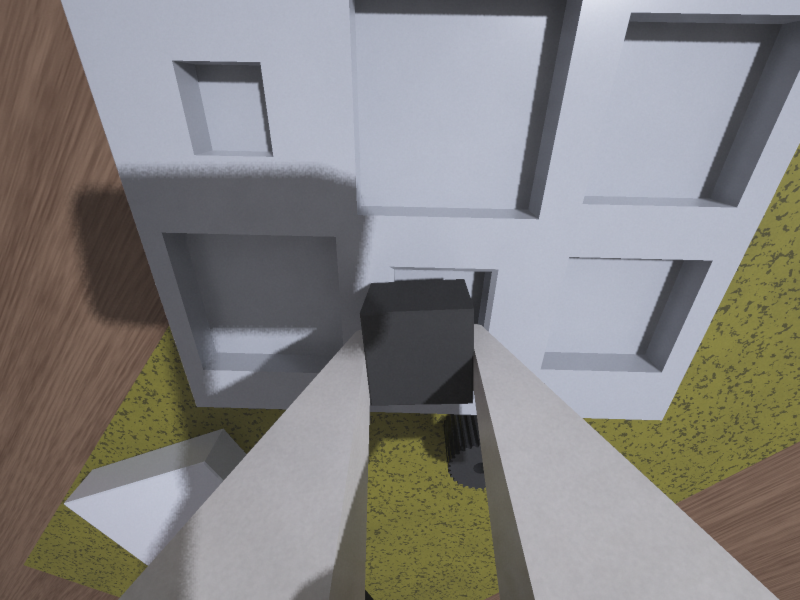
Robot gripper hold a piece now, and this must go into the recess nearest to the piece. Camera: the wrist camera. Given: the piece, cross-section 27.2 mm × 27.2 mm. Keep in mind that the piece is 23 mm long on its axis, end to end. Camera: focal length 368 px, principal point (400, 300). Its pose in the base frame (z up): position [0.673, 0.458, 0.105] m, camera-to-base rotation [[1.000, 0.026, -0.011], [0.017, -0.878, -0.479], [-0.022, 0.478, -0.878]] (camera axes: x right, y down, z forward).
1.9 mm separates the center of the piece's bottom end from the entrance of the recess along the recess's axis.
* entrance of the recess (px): (439, 314)
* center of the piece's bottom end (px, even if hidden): (419, 322)
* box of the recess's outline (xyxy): [393, 271, 492, 353]
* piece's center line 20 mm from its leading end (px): (418, 356)
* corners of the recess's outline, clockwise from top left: (393, 271), (492, 273), (480, 353), (393, 351)
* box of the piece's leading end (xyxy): [373, 280, 462, 360]
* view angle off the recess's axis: 31°
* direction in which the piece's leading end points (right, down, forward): [0.05, -0.38, 0.92]
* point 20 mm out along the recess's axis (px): (445, 354)
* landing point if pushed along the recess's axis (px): (419, 318)

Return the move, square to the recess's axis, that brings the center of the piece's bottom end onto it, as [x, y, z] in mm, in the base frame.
[6.3, 1.6, 0.0]

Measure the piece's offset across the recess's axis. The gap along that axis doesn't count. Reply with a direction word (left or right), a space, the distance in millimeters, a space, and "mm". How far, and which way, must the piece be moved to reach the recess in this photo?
right 6.5 mm

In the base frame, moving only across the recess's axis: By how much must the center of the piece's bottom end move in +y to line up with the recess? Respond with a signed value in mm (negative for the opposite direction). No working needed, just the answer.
1.6

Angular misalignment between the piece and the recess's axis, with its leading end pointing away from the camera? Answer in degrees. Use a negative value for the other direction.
7

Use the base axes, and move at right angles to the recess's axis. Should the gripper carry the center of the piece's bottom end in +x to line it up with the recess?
yes

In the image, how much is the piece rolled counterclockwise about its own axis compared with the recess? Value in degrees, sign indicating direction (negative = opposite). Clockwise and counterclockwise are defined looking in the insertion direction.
5
